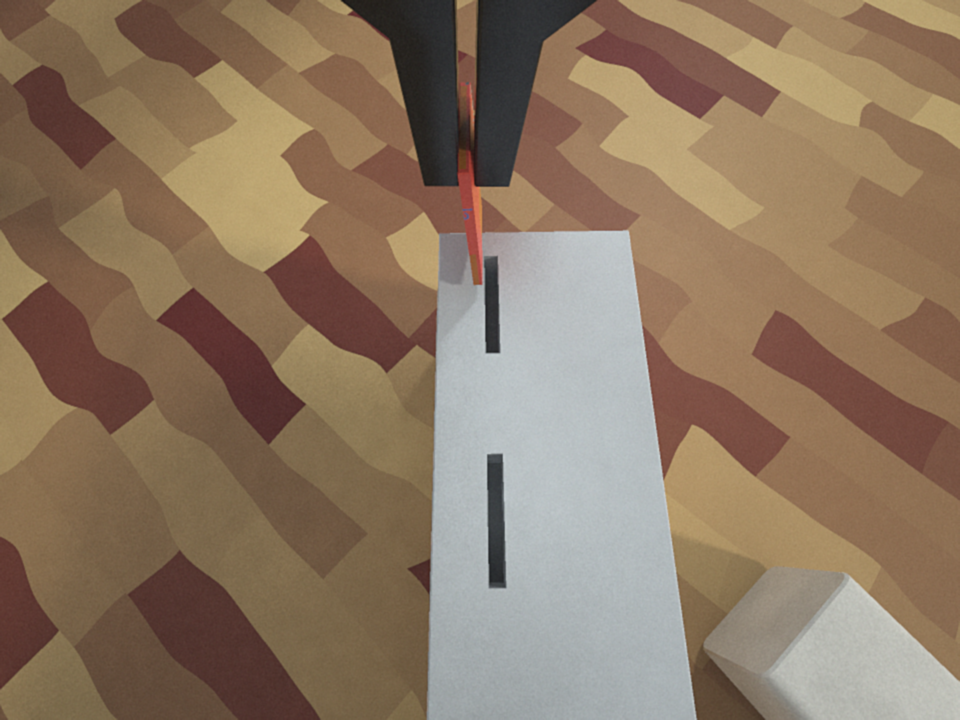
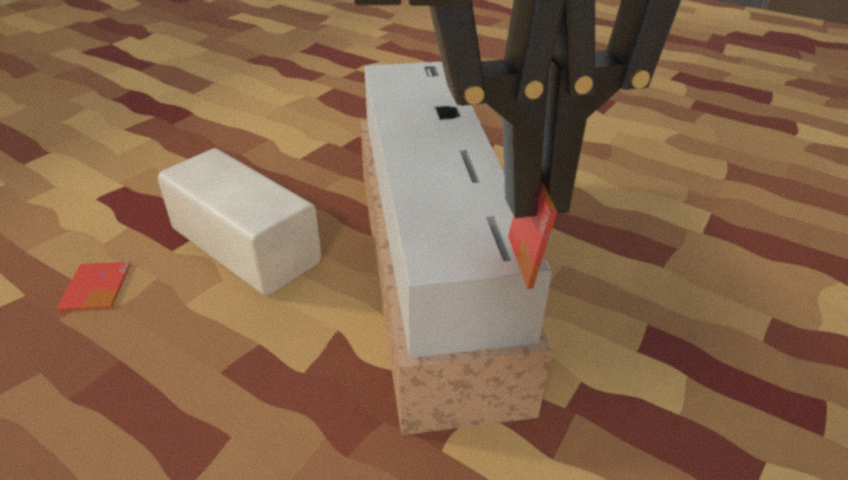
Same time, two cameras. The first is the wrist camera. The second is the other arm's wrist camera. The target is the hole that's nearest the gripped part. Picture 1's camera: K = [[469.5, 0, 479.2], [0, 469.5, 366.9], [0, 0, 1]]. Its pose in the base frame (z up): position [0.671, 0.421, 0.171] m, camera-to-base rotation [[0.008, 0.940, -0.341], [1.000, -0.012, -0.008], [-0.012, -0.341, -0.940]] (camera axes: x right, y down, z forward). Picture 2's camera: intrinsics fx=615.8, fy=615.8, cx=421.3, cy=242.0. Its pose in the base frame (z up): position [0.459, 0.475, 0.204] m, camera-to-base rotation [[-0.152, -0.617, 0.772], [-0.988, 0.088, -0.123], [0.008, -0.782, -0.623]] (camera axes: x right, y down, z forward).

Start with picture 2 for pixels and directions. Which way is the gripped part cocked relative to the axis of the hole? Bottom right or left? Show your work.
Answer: Bottom at [520, 261]
30 mm back along its center line: [539, 189]
If it were straight, that would be at [530, 184]
The difference has a component of 9.1 px right
At about 3.46 px/mm, that's 9.1 / 3.46 = 2.6 mm
Its rear end leans asin(2.6 / 30) = 5° that way, so its bottom points left
=> left

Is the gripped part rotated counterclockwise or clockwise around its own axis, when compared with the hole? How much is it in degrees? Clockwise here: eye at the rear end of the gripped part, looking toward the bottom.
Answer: 0 deg

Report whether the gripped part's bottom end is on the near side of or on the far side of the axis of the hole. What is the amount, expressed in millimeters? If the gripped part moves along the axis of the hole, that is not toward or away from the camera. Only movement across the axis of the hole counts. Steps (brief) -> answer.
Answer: Picture 2: bottom at [520, 261], hole at [498, 237]
Picture 1: bottom at [477, 244], hole at [491, 302]
Let g be the gap along the axis, d the offset away from picture 2's camera, and s the offset to the right in picture 2
s ≈ 8.0 mm
In picture 2 it looks -7.1 mm out along the axis: 0.79 g + 0.61 d - 0.01 s = -7.1
In picture 1 it looks 13.8 mm out along the axis: 0.47 g - 0.85 d + 0.26 s = 13.8
Solving: g = 1.2 mm, d = -13.1 mm
=> near side, 13.1 mm

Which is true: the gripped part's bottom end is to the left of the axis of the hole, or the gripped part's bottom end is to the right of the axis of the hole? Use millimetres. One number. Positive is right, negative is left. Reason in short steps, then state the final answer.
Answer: Bottom at [520, 261], hole at [498, 237]
Gap along the axis ≈ 1.4 mm
Pushed straight in, it lands at [519, 265]
Its miss has a component of 24.0 px right
Scale that way ≈ 3.01 px/mm
Offset = 24.0 / 3.01 = 8.0 mm
=> 8.0

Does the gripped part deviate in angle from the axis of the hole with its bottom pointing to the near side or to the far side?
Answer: far side
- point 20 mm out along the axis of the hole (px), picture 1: [493, 253]
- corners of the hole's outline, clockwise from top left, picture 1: [484, 255], [498, 255], [500, 353], [485, 353]
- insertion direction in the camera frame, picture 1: [0.01, 0.34, 0.94]
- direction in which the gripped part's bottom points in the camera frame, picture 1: [0.07, 0.43, 0.90]
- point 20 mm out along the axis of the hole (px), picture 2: [504, 189]
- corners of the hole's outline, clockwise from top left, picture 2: [485, 216], [494, 215], [513, 260], [503, 261]
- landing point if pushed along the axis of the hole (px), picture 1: [477, 247]

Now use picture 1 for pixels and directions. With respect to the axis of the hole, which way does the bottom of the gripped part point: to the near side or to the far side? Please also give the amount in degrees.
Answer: near side, 6 deg

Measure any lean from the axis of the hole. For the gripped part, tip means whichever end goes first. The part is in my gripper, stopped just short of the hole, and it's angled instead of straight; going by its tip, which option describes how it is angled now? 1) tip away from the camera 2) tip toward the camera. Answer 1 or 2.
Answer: 2

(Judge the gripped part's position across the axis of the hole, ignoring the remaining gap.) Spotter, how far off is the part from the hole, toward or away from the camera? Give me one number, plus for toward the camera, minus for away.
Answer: -15.0 mm

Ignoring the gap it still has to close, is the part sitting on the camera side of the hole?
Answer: No
